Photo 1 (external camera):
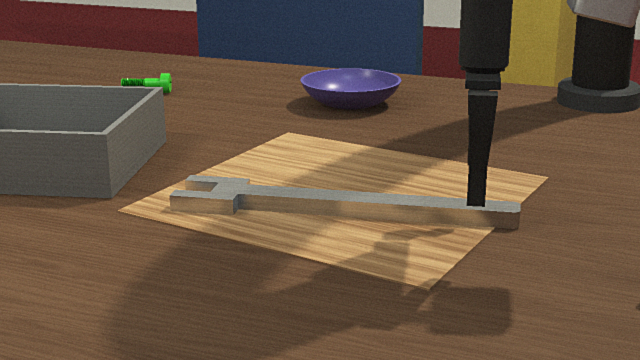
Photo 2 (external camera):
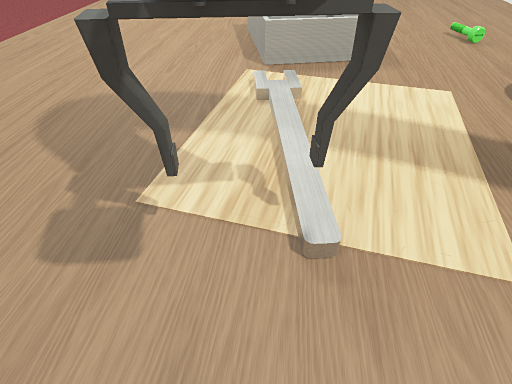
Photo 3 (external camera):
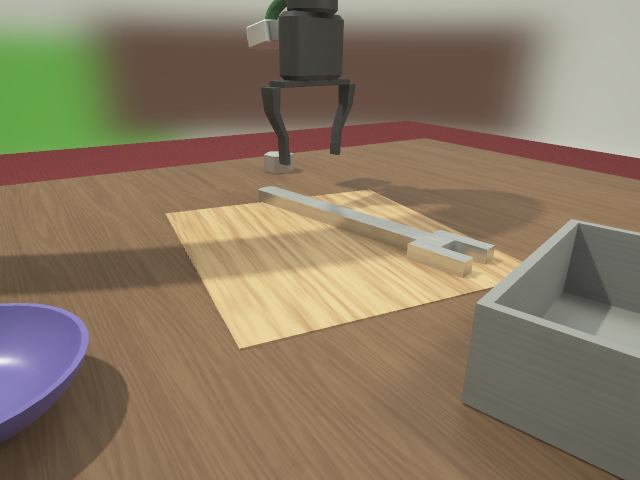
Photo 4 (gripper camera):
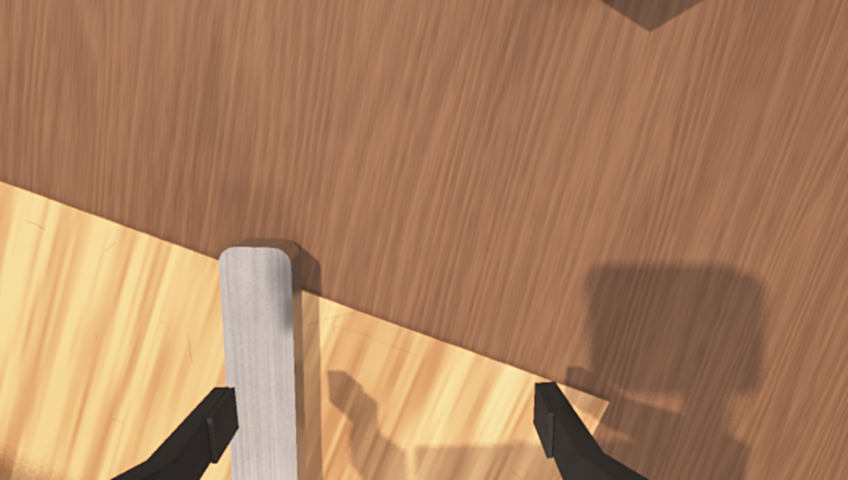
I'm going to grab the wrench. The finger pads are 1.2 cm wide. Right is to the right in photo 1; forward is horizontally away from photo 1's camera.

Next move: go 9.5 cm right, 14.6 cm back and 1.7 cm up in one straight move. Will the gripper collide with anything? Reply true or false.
false
